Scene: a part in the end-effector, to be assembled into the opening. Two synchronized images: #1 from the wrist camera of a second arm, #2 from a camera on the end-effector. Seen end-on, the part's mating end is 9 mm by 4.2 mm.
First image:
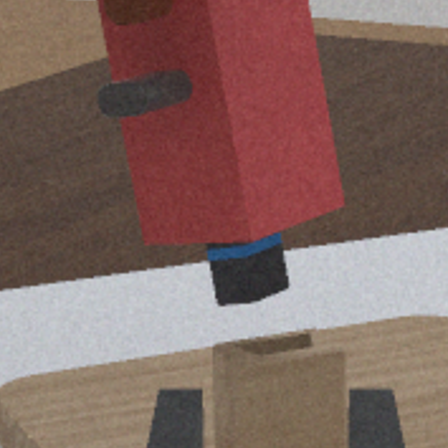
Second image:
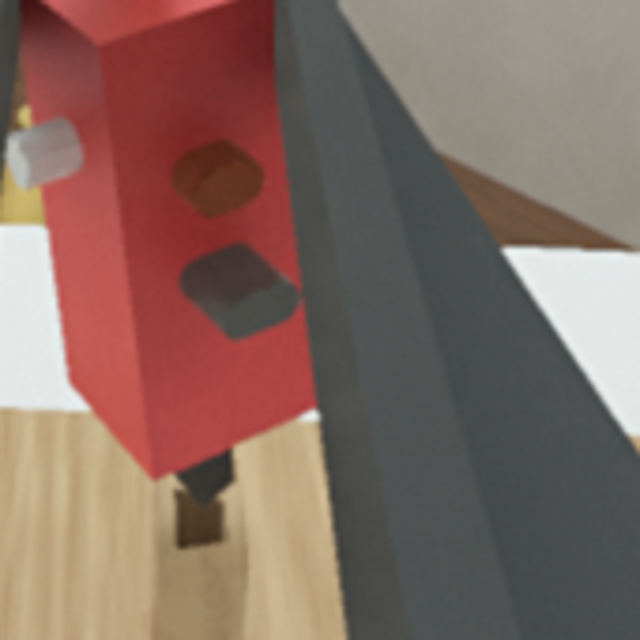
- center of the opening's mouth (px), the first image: (278, 345)
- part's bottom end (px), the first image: (258, 295)
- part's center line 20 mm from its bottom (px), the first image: (225, 116)
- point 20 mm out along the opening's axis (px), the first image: (275, 169)
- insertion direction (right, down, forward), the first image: [0.02, 0.96, 0.26]
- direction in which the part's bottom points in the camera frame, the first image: [0.18, 0.97, 0.16]
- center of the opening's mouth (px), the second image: (200, 519)
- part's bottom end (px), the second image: (198, 473)
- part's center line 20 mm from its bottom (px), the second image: (175, 276)
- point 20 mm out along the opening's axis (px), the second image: (214, 313)
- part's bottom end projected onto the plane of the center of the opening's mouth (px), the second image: (194, 532)
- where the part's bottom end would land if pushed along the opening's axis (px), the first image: (259, 346)

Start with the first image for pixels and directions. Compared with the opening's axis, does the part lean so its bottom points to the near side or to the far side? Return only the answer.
near side

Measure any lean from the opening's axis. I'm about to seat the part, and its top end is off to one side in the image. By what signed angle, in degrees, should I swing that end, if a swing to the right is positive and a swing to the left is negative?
9.2°

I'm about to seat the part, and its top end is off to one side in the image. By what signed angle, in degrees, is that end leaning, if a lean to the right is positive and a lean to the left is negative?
-9.2°

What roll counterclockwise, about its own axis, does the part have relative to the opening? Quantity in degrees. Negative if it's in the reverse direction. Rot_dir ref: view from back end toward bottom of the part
27.3

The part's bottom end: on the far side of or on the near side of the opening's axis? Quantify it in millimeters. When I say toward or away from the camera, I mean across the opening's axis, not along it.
0 mm

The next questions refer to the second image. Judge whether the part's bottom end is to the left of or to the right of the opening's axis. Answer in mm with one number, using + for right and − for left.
0
